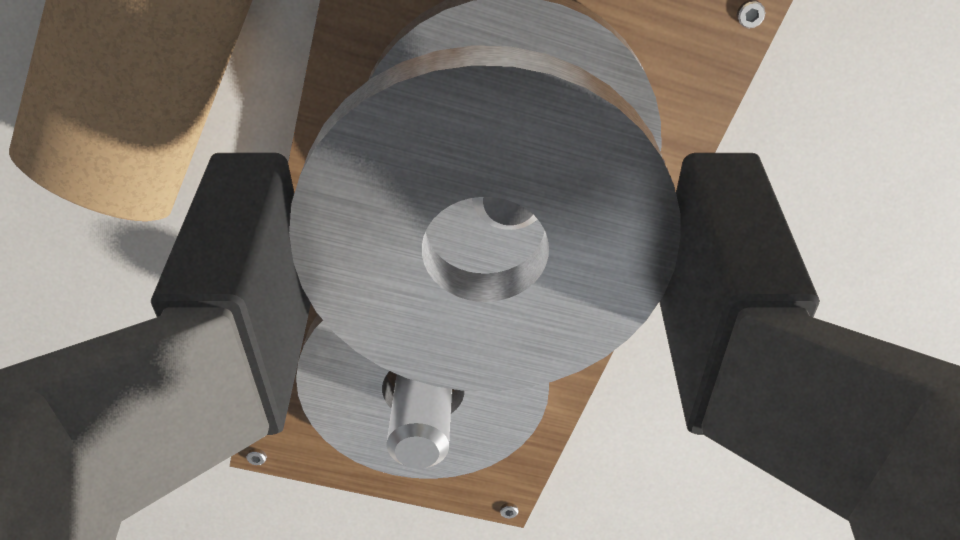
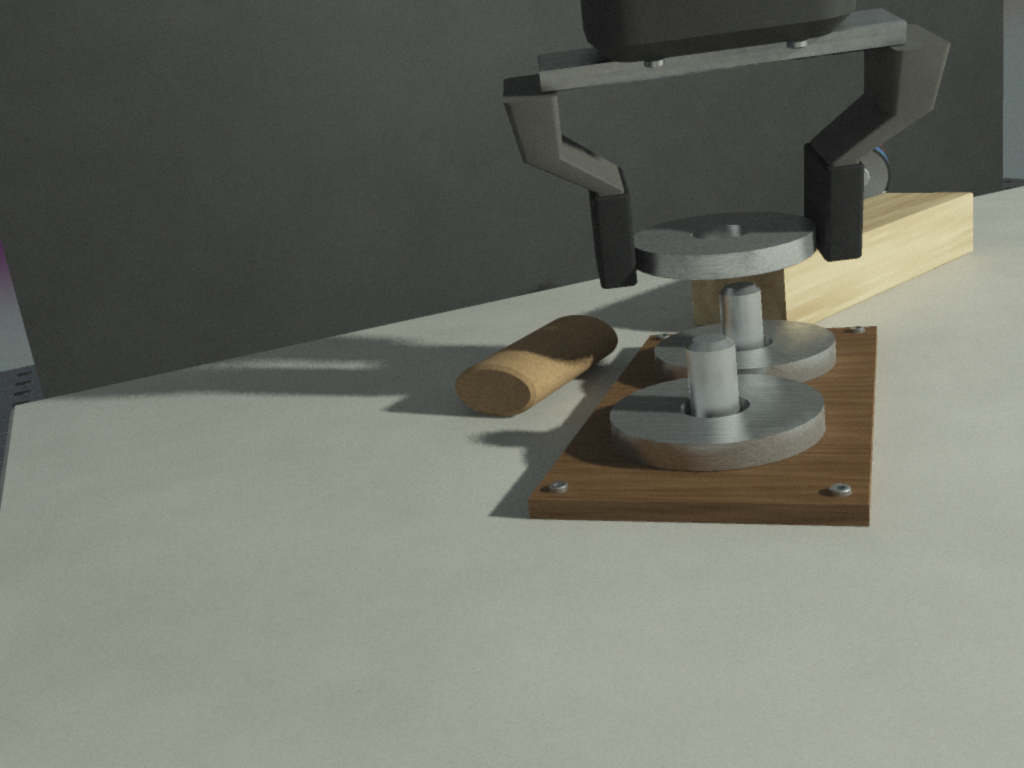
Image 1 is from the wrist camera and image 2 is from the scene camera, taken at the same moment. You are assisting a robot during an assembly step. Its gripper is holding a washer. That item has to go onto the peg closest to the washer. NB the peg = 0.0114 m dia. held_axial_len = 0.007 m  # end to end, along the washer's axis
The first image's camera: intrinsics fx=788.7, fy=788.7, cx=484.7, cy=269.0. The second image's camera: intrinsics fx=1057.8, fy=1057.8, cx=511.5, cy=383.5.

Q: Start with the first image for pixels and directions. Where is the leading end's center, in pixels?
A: (485, 224)
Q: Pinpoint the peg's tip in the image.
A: (510, 201)
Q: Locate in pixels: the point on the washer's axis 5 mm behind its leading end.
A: (485, 245)
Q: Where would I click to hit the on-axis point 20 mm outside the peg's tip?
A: (514, 276)
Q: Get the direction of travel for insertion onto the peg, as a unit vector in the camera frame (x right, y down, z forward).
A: [0.00, -0.54, 0.84]
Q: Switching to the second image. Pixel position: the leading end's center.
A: (722, 255)
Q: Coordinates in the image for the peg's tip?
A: (739, 285)
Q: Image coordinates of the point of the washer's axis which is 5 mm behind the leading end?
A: (721, 237)
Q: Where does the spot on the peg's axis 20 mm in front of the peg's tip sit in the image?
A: (734, 214)
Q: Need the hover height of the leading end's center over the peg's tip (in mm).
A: 9
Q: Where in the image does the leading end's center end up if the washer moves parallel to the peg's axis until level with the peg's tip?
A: (725, 286)
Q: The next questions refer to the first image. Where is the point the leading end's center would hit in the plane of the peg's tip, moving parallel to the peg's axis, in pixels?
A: (485, 194)
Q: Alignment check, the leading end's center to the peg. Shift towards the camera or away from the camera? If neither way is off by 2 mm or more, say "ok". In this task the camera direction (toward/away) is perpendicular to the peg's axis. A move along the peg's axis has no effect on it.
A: ok
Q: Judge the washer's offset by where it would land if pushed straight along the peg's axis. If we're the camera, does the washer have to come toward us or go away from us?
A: away from us
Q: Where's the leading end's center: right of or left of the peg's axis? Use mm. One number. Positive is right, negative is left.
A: -4
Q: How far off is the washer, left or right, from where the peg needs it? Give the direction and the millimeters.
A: 4 mm left
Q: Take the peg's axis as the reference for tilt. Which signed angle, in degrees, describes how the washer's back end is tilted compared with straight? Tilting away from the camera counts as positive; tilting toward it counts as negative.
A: +3°
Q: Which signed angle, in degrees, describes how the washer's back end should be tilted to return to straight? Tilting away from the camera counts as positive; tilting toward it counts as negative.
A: -3°
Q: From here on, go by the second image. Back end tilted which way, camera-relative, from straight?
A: Toward the camera.
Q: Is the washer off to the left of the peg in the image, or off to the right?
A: It's off to the left.
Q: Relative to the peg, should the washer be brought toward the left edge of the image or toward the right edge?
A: It should be brought toward the right edge.
